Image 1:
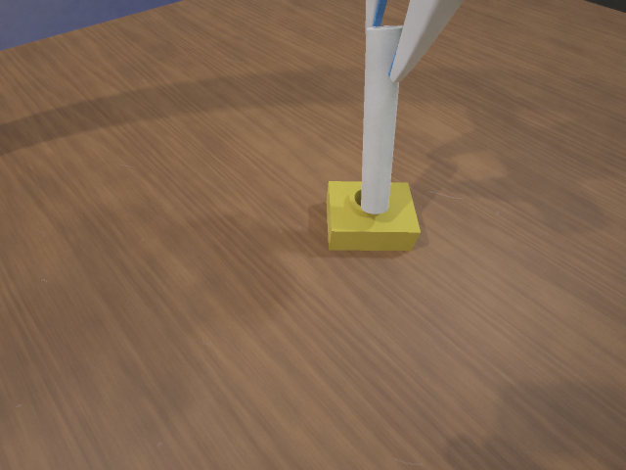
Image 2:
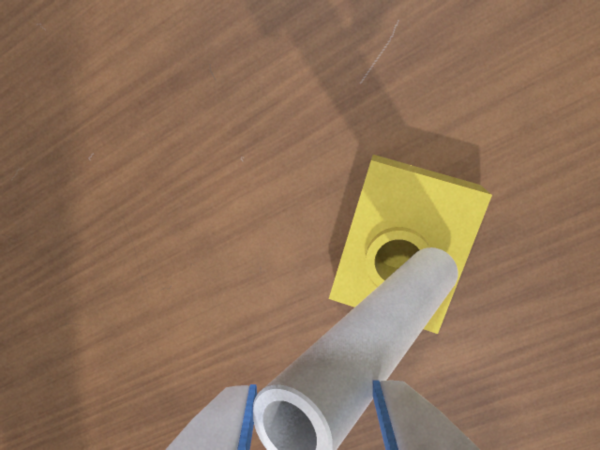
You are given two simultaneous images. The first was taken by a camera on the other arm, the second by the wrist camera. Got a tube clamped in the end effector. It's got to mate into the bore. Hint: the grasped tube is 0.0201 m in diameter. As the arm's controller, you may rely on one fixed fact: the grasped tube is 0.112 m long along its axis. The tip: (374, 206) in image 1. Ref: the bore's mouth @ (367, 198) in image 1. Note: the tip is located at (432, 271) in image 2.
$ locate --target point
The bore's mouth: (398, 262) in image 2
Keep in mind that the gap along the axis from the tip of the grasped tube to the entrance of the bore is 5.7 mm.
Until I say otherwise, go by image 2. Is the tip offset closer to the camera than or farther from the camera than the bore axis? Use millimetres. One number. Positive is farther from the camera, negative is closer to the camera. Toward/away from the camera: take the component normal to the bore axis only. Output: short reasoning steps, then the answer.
Image 2: tip at (432, 271), bore at (398, 262)
Image 1: tip at (374, 206), bore at (367, 198)
Let g be the gap along the axis, d the offset away from image 2's camera, and s the offset to the right in image 2
s ≈ 13.2 mm
In image 2 it looks 4.2 mm out along the axis: 0.32 g + 0.94 d - 0.1 s = 4.2
In image 1 it looks -4.9 mm out along the axis: 0.69 g - 0.51 d - 0.52 s = -4.9
Solving: g = 5.7 mm, d = 3.9 mm
=> 3.9
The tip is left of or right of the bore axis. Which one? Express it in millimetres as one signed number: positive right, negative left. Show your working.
Tip at (432, 271), bore at (398, 262)
Gap along the axis ≈ 5.7 mm
Pushed straight in, it lands at (431, 266)
Its miss has a component of 31.8 px right
Scale that way ≈ 2.4 px/mm
Offset = 31.8 / 2.4 = 13.2 mm
=> 13.2
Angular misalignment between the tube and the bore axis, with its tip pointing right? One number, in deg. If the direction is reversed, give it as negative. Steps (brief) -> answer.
Tip at (432, 271)
50 mm back along its center line: (391, 317)
If it were straight, that would be at (447, 325)
The difference has a component of 54.7 px left
At about 3.23 px/mm, that's 54.7 / 3.23 = 16.9 mm
Its rear end leans asin(16.9 / 50) = 20° that way, so its tip points right
=> 20
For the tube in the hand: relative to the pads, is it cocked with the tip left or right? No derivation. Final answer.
Right
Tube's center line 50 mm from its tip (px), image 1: (378, 140)
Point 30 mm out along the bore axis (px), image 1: (375, 169)
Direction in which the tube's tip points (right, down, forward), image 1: [0.06, 0.82, 0.57]
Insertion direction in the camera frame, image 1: [-0.04, 0.58, 0.81]
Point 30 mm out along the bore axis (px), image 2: (400, 288)
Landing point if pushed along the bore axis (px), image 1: (373, 211)
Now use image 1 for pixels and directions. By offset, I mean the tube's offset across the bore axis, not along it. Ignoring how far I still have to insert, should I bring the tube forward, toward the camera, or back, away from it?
I should bring it back.
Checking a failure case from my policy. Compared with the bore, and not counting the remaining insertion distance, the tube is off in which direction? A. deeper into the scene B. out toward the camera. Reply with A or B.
B
